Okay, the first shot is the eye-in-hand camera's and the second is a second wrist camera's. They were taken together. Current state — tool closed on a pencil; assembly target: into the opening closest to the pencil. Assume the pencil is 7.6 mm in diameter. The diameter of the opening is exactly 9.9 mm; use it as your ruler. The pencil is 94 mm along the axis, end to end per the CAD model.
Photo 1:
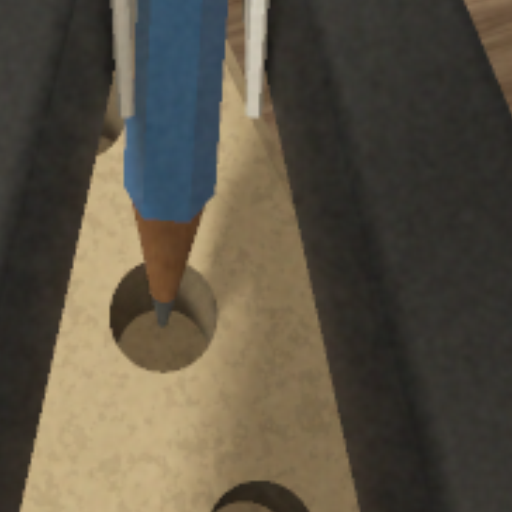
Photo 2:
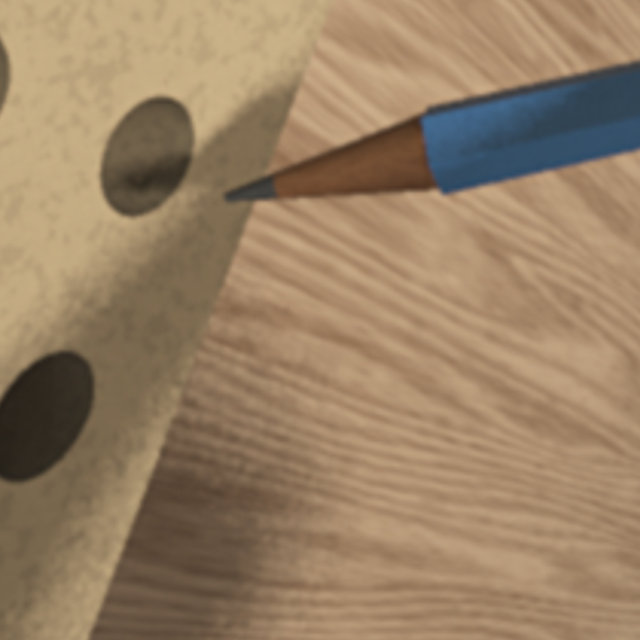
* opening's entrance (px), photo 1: (163, 314)
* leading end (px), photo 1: (162, 323)
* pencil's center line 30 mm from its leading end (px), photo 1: (175, 59)
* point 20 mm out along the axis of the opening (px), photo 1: (164, 276)
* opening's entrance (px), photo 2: (149, 156)
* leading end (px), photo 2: (225, 197)
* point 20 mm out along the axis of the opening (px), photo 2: (367, 207)
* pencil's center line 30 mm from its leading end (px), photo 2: (610, 111)
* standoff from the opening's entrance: 0.0086 m
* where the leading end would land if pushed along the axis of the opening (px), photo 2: (132, 175)
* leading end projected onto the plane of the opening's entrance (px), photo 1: (162, 338)

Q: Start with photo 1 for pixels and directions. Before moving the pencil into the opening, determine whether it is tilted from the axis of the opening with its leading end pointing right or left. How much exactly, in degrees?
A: left, 2 degrees

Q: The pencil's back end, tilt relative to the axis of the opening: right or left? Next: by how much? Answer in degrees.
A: right, 2 degrees

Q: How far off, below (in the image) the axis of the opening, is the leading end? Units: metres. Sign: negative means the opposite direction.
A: +0.0020

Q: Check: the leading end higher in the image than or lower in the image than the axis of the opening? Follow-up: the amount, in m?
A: lower, 0.0020 m

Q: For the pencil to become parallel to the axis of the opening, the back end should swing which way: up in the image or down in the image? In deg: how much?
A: down, 32 degrees

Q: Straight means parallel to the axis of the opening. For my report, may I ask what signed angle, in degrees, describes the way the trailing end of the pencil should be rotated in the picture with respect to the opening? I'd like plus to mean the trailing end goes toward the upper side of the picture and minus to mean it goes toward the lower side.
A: -32°
